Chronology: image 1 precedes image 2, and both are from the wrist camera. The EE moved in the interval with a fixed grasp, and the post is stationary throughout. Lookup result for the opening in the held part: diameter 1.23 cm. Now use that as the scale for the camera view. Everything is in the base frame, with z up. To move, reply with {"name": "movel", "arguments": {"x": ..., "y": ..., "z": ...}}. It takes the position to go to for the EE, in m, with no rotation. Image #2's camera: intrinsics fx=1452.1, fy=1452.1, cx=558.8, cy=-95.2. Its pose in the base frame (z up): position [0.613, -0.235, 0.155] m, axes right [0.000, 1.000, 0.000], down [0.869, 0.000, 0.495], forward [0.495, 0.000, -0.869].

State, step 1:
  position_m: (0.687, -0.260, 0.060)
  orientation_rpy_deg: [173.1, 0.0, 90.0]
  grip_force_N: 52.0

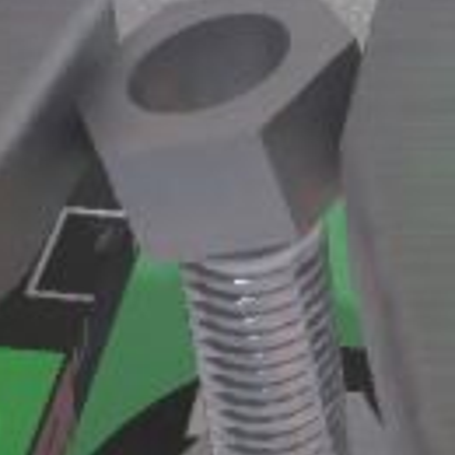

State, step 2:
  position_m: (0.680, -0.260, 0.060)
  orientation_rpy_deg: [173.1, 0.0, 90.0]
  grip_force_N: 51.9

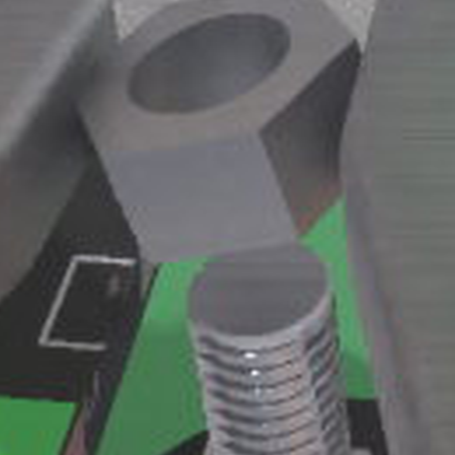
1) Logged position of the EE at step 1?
(0.687, -0.260, 0.060)

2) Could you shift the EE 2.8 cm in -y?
{"name": "movel", "arguments": {"x": 0.680, "y": -0.288, "z": 0.060}}
